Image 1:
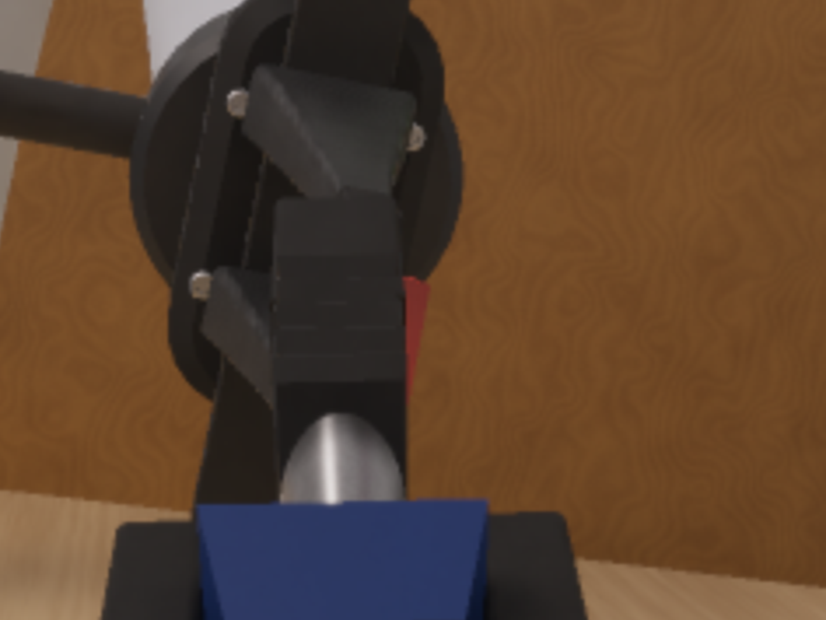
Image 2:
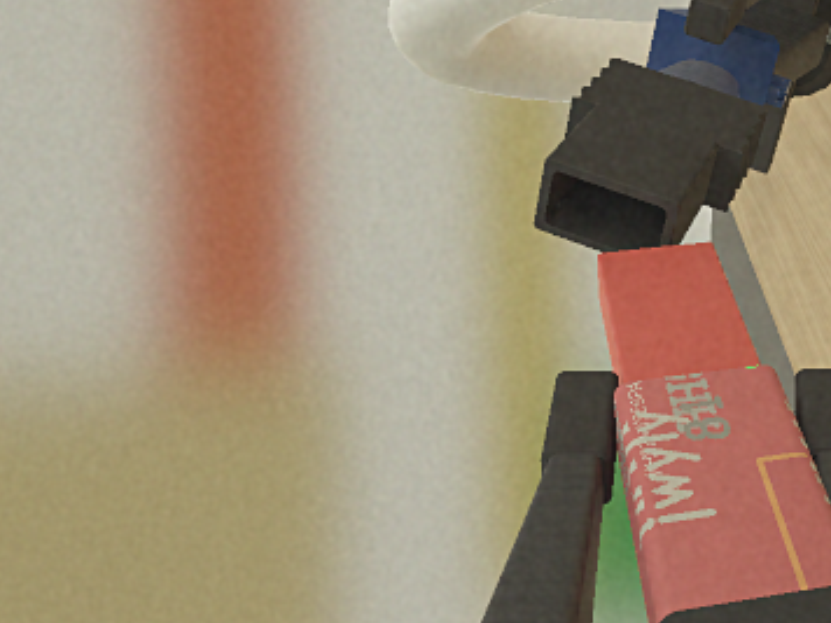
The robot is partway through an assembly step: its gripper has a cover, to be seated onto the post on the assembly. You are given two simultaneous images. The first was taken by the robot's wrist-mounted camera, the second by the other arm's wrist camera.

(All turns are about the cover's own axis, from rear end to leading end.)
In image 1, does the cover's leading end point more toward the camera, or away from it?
away
